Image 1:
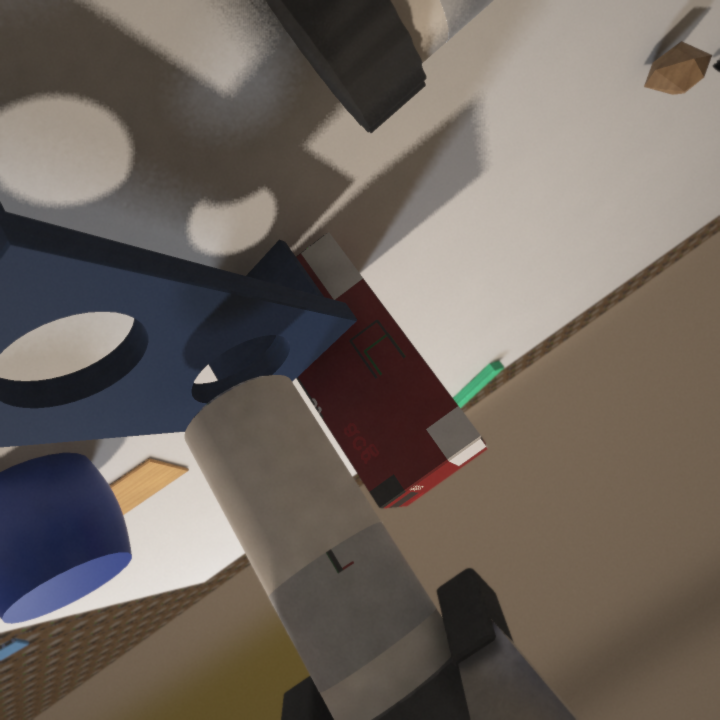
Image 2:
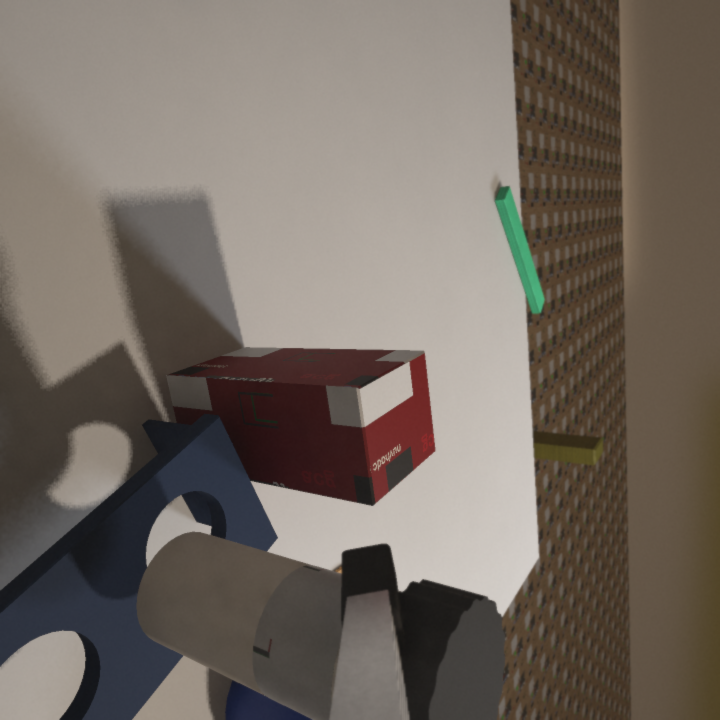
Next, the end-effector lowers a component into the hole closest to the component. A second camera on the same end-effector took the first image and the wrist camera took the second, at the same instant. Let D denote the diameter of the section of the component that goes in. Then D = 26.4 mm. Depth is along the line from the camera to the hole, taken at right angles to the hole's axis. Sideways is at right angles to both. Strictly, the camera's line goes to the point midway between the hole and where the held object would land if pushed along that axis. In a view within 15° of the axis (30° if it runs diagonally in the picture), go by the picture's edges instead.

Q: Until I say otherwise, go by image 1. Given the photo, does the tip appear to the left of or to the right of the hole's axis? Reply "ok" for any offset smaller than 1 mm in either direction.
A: Left
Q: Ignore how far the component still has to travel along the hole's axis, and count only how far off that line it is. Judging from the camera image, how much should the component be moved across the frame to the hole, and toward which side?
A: 5.3 mm toward the right
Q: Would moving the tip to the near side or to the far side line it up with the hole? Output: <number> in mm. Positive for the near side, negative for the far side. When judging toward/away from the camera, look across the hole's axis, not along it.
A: -12.9
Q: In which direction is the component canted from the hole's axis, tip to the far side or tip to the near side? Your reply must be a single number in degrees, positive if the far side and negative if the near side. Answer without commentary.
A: 0
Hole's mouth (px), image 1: (242, 370)
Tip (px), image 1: (238, 408)
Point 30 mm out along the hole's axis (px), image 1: (302, 469)
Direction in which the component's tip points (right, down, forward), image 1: [-0.54, -0.77, 0.33]
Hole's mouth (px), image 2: (189, 540)
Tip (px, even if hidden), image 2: (181, 585)
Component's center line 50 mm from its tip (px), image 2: (343, 648)
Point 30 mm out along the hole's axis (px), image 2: (267, 565)
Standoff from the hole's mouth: 13.5 mm
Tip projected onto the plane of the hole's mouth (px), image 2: (148, 572)
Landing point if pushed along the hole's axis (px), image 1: (211, 361)
